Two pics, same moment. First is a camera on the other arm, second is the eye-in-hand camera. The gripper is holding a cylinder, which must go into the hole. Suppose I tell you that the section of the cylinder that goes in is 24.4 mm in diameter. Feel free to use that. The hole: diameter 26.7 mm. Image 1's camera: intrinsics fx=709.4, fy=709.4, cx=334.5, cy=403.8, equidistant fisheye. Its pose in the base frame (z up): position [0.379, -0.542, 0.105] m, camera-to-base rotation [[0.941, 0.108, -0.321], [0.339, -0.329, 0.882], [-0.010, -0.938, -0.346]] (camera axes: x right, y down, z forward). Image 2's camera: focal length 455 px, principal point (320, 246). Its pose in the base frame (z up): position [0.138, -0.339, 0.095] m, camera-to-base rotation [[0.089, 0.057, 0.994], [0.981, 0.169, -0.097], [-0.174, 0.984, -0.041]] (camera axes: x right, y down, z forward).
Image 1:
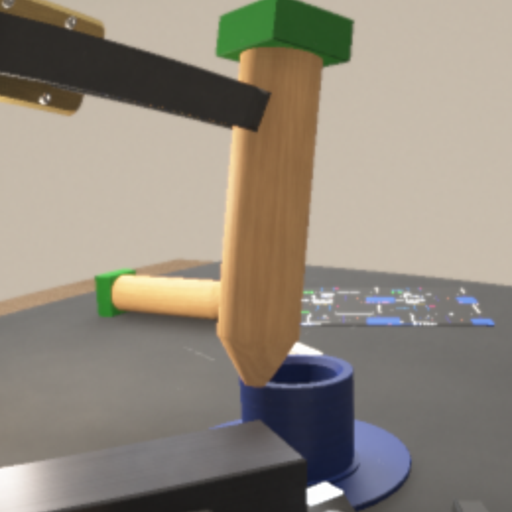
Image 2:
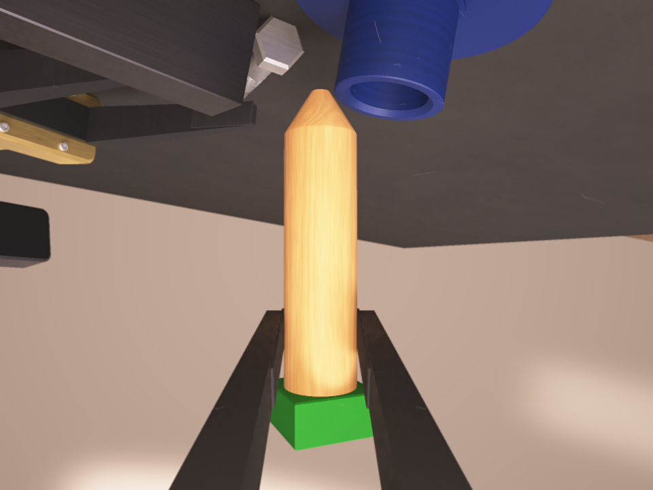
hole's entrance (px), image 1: (296, 369)
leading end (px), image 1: (255, 384)
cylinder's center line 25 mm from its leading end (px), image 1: (260, 301)
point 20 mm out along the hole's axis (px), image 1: (294, 309)
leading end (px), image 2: (320, 92)
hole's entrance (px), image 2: (387, 101)
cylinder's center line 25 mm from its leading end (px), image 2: (320, 166)
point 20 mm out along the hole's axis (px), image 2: (377, 158)
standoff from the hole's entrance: 1.7 mm
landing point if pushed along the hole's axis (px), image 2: (321, 87)
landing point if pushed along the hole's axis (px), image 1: (255, 389)
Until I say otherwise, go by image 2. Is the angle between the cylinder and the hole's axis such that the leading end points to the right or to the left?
left
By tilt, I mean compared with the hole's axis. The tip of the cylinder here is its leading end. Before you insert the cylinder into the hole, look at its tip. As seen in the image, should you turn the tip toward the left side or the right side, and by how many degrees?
The right side, 10 degrees
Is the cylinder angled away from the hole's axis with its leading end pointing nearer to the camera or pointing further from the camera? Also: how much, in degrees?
1 degree nearer
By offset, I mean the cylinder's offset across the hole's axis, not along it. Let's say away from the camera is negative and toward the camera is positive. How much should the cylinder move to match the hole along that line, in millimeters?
-2.0 mm
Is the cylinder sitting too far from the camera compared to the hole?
No
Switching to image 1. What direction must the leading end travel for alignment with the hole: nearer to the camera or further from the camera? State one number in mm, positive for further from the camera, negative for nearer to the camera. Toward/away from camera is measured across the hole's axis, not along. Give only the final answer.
18.9
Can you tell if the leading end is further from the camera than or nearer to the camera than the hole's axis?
nearer
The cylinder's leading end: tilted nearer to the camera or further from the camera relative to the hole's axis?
nearer
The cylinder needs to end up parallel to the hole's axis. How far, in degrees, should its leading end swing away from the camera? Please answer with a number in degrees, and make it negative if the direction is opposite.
8
